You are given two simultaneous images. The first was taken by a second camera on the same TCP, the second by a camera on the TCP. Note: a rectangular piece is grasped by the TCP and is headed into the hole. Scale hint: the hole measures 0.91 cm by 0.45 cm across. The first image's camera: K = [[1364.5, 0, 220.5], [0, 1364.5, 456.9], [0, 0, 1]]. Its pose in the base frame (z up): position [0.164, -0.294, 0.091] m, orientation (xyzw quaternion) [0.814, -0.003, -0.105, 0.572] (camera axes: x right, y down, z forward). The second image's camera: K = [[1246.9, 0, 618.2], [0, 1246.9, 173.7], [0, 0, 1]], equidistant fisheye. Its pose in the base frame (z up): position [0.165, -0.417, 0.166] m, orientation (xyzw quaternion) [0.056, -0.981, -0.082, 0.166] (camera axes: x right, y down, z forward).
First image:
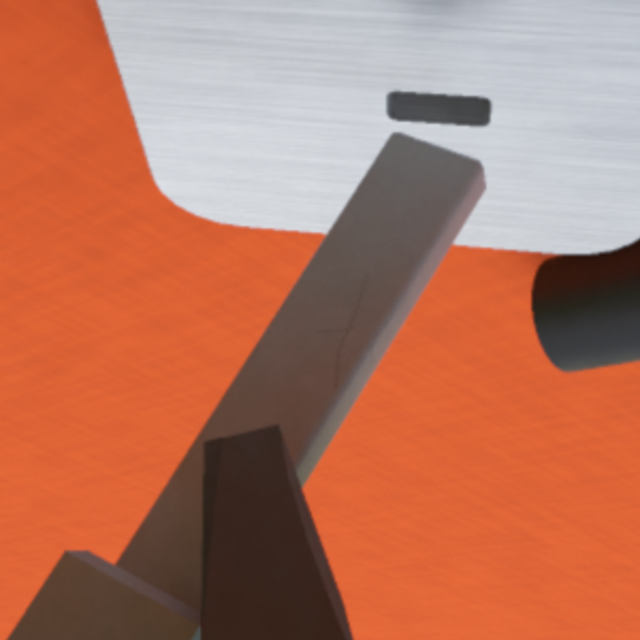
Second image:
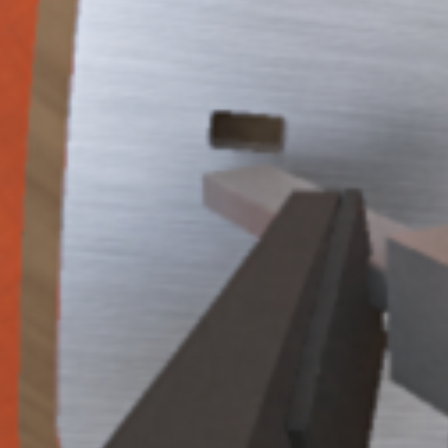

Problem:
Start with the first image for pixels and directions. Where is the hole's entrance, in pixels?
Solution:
[438, 109]

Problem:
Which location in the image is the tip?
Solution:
[441, 157]

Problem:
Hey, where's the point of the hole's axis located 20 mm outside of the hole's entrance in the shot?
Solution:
[410, 314]

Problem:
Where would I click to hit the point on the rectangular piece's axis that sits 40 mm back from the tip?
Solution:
[184, 566]

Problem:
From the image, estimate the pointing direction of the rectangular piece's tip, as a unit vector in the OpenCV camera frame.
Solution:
[0.52, -0.82, 0.23]

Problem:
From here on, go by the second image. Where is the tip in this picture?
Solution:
[236, 185]

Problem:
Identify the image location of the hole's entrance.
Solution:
[247, 132]

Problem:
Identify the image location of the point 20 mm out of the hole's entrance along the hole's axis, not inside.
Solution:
[253, 161]

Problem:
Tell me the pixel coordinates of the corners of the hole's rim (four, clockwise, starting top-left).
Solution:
[210, 109], [287, 116], [284, 154], [207, 148]

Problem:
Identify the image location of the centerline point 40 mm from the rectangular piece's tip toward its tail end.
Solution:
[424, 282]

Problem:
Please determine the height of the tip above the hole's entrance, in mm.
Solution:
8 mm

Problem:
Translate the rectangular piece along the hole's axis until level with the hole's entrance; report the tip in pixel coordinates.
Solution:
[234, 172]

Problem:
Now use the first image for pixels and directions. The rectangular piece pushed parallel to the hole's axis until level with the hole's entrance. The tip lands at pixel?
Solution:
[452, 76]

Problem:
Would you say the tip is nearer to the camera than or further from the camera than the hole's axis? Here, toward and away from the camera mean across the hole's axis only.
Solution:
Nearer

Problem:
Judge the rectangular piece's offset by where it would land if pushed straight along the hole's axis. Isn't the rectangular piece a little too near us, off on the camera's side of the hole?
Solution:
Yes

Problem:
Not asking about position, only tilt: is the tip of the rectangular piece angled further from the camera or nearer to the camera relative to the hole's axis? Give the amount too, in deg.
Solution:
Nearer, 1°

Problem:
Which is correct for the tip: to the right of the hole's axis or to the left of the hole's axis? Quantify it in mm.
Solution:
Right, 1 mm

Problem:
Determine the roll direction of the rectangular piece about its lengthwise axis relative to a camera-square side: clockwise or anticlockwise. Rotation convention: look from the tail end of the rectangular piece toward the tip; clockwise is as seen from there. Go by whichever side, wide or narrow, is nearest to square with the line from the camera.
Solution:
Anticlockwise

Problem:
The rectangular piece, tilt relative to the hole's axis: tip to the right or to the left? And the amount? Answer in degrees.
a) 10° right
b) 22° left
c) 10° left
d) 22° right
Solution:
d

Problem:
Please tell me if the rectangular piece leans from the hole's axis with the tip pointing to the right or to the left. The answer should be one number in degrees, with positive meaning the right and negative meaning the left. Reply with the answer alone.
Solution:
22

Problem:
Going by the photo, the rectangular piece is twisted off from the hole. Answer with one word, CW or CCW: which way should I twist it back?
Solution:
CW

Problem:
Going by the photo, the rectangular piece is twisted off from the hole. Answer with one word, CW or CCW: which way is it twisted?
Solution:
CCW

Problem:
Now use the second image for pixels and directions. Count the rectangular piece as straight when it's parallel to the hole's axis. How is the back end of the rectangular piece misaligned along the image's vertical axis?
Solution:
Tilted down
